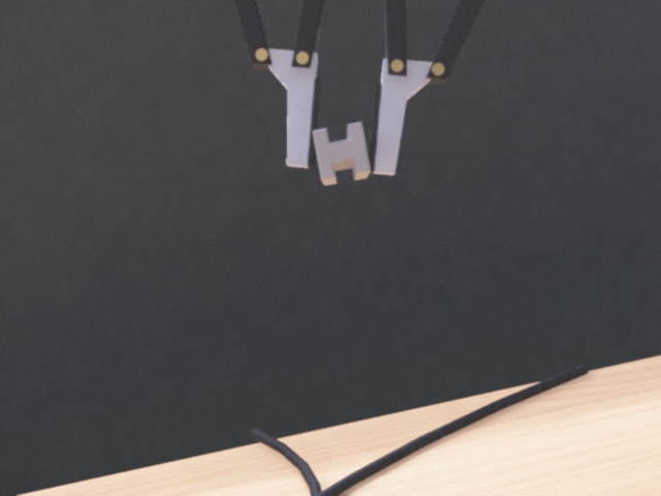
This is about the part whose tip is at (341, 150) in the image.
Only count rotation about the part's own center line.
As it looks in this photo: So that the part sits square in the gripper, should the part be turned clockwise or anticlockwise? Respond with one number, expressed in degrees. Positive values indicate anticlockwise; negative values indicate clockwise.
-15
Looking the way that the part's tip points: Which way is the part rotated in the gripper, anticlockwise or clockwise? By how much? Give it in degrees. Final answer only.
Clockwise, 15 degrees
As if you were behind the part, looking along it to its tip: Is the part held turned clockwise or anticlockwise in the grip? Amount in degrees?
Clockwise, 15 degrees
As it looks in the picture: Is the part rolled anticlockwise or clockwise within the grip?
Anticlockwise
